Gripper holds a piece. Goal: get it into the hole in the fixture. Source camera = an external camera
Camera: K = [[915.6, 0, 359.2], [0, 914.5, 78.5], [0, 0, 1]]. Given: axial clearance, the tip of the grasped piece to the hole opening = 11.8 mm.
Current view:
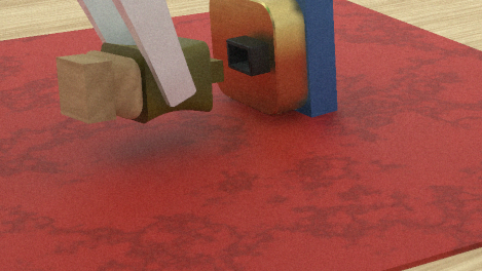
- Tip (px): (214, 68)
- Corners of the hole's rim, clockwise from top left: (228, 43), (247, 50), (249, 72), (229, 64)
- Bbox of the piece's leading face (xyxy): [204, 56, 224, 80]
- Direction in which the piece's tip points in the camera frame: [0.77, -0.14, 0.62]
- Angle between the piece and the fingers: 67.1°
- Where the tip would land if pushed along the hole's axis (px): (236, 63)
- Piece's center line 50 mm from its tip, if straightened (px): (113, 91)
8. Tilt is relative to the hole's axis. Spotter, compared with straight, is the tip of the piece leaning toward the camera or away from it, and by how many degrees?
Away from the camera, 3.2°
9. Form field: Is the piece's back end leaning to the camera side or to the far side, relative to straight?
The back end leans 3.2° to the camera side.
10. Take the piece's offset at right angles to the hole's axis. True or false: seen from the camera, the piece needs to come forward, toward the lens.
True
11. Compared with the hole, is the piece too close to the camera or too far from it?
Too far
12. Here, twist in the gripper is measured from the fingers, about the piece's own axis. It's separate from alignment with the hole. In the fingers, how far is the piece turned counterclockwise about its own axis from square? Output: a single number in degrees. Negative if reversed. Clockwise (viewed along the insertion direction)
4.5
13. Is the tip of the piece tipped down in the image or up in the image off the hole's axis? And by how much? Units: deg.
Down, 3.6°
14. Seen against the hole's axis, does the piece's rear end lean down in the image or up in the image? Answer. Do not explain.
Up
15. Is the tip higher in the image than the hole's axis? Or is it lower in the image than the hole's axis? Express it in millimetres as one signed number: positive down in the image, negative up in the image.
2.6
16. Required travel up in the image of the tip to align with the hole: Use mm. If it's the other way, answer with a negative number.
2.6
